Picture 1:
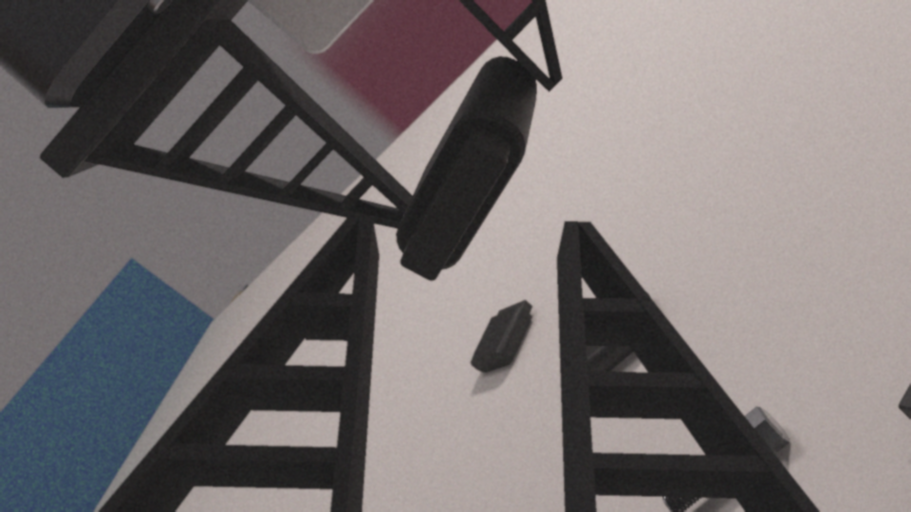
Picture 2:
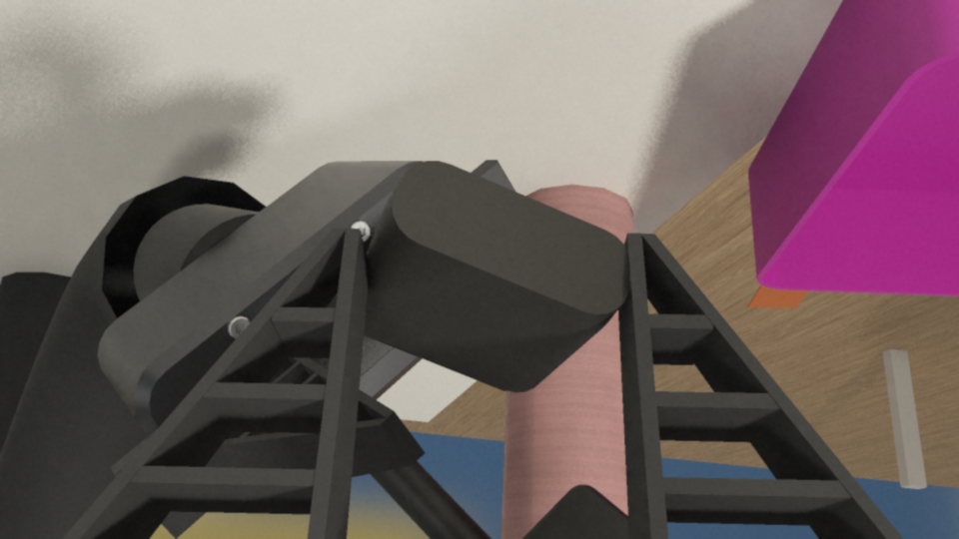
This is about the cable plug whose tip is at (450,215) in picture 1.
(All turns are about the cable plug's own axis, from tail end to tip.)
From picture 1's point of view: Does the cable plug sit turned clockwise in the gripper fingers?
No
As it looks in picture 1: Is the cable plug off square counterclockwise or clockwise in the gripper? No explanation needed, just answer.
Counterclockwise
